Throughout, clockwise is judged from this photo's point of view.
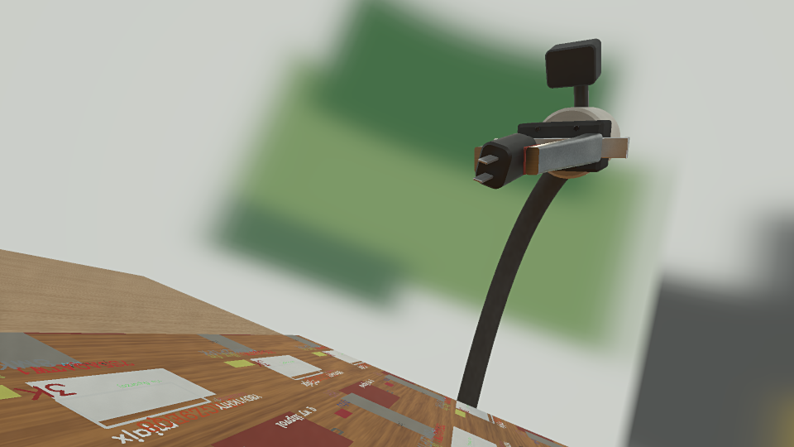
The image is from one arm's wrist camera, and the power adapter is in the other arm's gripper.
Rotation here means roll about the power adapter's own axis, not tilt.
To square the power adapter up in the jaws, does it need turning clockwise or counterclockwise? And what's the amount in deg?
17.6° counterclockwise
